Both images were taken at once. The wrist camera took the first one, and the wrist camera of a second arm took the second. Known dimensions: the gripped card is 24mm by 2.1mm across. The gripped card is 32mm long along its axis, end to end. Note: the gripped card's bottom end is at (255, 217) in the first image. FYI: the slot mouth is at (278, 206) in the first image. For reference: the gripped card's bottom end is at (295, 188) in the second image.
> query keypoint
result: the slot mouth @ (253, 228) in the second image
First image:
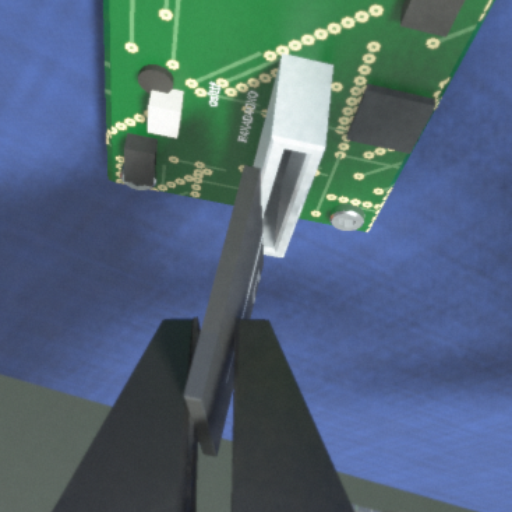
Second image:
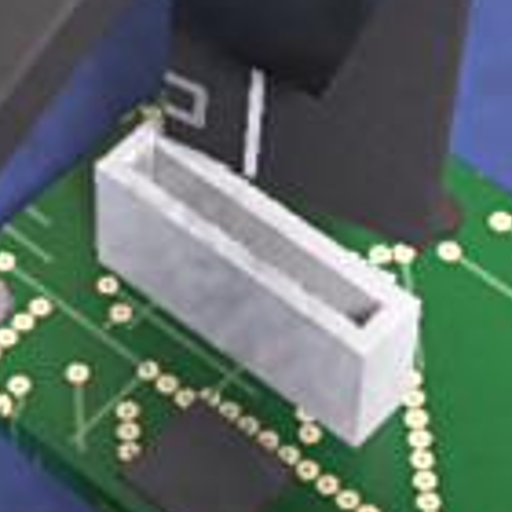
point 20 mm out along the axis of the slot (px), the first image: (263, 330)
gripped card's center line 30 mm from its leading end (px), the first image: (205, 416)
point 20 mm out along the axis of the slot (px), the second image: (260, 70)
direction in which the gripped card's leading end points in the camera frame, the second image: [-0.02, 0.75, 0.66]
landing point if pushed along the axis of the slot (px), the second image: (293, 216)
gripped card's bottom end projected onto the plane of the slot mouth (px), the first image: (258, 195)
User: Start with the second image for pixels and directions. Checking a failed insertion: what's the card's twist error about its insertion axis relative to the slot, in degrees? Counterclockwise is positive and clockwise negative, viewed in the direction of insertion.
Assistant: 10°
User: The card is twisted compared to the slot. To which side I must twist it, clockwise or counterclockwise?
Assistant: Clockwise
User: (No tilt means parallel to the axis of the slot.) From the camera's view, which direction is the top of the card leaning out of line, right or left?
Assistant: Right
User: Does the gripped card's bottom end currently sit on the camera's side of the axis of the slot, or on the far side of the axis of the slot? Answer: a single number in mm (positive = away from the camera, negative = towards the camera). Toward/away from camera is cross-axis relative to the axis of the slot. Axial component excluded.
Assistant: 1.5
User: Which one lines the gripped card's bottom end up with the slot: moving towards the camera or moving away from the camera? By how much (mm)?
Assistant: towards, 1.5 mm
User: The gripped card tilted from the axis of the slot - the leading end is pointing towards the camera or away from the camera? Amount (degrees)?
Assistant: towards, 6 degrees
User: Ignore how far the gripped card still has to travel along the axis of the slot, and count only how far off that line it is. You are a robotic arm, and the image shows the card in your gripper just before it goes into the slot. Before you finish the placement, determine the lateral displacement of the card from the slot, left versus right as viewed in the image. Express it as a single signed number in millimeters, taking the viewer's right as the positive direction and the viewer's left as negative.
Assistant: +3.2 mm
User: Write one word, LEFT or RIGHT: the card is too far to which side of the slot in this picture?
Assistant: RIGHT
